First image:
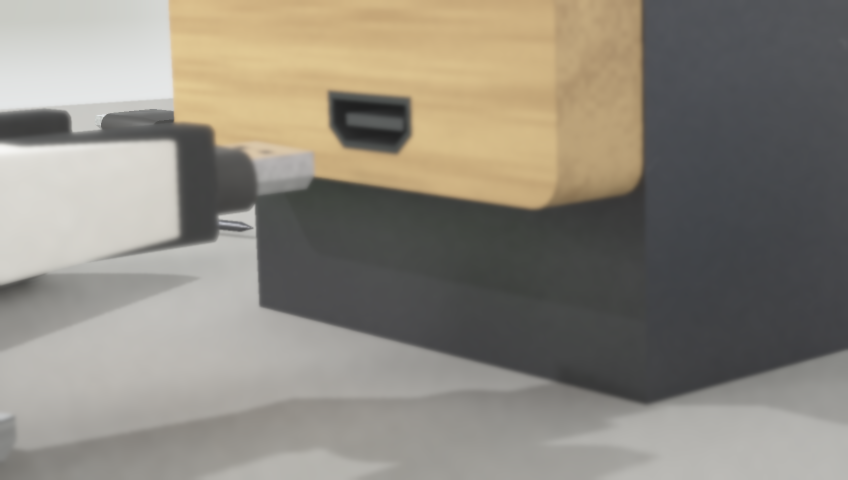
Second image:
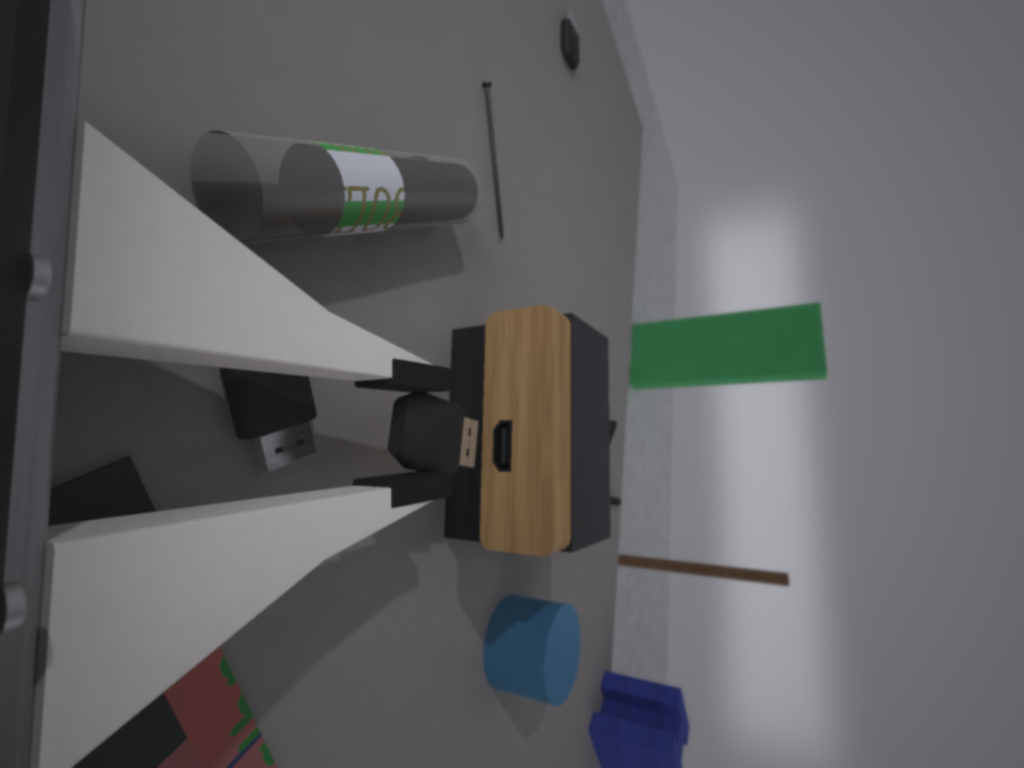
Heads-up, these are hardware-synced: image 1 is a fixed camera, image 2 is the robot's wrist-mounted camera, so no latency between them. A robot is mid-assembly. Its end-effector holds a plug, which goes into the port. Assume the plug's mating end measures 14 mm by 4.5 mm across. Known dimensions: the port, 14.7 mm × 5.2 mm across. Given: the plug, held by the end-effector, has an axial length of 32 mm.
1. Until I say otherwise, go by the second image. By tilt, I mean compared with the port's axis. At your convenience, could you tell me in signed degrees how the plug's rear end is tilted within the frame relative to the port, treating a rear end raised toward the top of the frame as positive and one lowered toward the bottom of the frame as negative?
+6°

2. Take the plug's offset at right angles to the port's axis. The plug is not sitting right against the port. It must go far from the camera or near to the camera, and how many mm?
Near to the camera, by 3.9 mm.

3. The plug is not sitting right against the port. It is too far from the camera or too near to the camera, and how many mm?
Too far from the camera, by 3.9 mm.

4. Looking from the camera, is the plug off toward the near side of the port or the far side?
Far side
